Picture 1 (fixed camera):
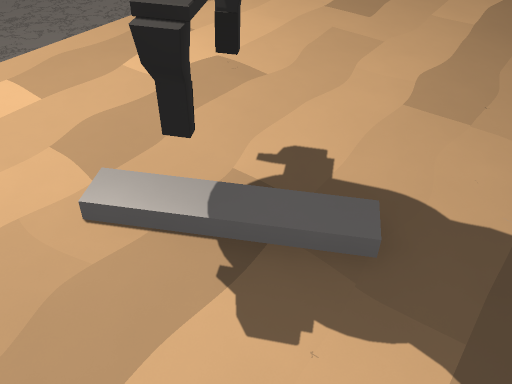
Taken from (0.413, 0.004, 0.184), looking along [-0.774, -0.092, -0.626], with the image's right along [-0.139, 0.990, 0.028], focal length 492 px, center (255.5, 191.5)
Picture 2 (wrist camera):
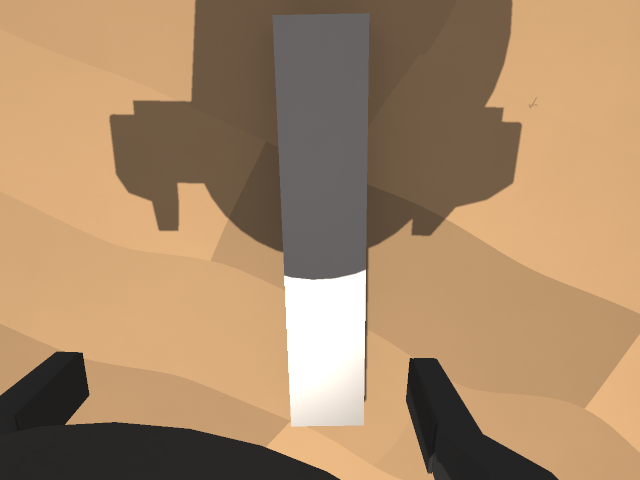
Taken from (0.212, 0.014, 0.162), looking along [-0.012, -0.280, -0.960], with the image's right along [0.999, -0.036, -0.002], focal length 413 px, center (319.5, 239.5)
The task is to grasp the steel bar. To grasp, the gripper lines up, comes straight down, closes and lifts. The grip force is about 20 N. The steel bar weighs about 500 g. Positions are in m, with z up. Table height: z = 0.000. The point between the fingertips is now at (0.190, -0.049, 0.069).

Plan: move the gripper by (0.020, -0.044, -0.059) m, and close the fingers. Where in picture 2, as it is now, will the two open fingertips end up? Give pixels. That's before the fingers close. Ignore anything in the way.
(227, 379) and (423, 383)

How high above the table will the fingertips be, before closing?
0.010 m

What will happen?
It swings in the fingers, since they grip too far from its center of mass.

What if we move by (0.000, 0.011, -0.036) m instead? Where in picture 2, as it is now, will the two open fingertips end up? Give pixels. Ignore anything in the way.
(138, 283) and (386, 287)

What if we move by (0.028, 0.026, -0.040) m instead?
(219, 232) and (468, 236)

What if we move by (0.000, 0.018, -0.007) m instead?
(87, 298) and (403, 304)

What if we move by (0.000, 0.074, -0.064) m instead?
(143, 87) and (376, 92)
